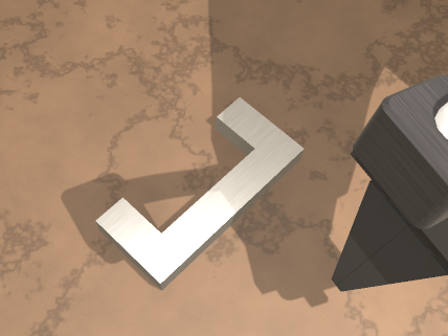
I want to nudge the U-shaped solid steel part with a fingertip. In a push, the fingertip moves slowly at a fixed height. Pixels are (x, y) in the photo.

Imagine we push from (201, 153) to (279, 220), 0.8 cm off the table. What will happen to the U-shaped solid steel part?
It slides, and turns clockwise by about 35° (seen from above).
